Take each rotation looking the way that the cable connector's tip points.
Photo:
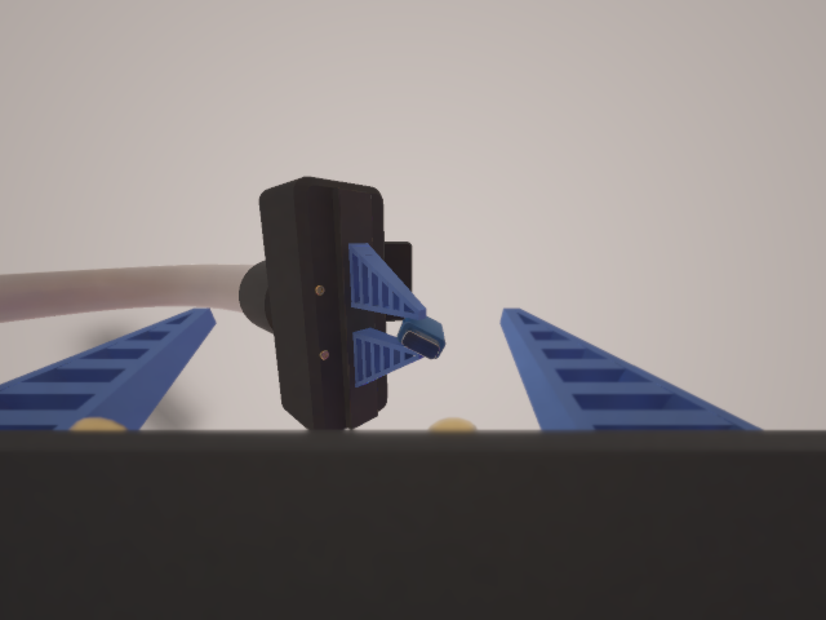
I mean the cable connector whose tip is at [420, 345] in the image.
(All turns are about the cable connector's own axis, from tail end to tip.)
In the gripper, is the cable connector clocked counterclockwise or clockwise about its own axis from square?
Counterclockwise
